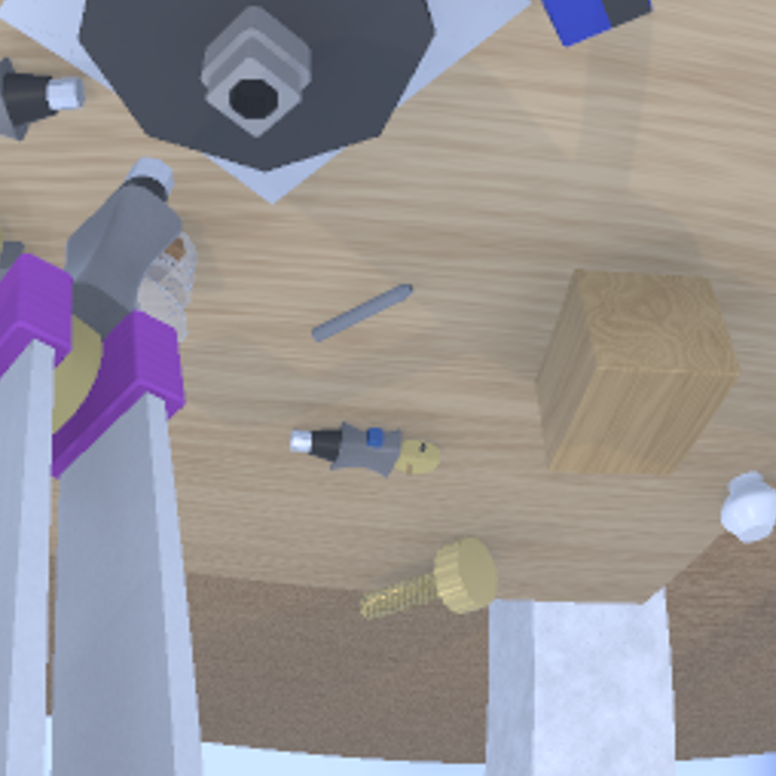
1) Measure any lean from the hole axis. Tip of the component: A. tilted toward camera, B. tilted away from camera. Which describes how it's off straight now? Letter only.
B
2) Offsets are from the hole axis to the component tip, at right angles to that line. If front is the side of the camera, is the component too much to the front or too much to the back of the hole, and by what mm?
Too much to the back, 6.5 mm.
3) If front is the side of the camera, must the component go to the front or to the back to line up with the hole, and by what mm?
To the front, 6.5 mm.
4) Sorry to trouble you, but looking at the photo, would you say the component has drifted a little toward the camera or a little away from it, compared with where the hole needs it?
away
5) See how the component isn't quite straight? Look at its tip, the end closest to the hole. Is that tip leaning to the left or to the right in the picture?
Right
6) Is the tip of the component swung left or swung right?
It's swung right.
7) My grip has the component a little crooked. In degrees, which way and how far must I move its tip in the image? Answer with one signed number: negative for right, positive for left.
8°
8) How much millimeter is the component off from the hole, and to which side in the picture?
17.6 mm to the left
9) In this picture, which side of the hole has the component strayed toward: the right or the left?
It has strayed toward the left.
